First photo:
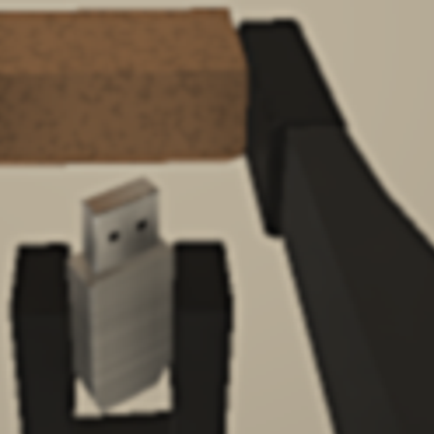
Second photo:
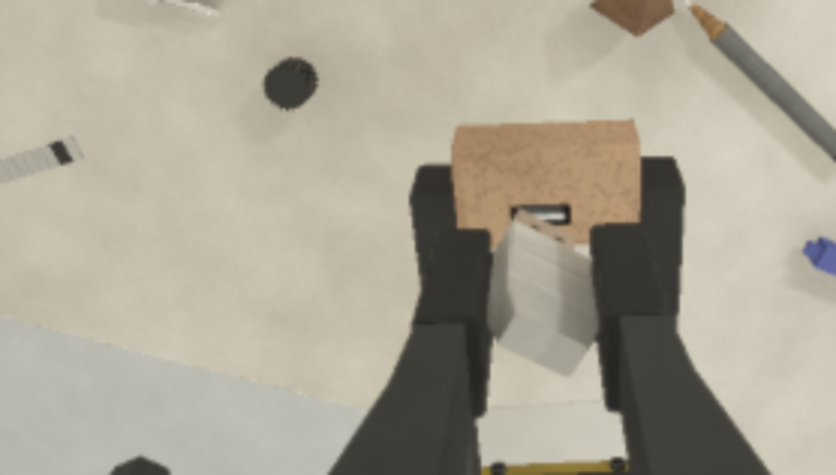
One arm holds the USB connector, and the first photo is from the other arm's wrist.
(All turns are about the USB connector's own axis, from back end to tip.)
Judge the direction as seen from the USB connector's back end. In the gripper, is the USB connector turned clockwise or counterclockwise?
clockwise
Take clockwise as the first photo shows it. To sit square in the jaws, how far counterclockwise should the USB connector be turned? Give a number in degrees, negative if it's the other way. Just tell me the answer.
-31
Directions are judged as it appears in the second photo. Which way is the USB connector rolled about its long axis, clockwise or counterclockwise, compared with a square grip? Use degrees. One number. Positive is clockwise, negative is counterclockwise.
31
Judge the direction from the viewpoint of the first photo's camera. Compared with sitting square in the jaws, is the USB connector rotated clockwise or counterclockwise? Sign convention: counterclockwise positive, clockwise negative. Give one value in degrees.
31
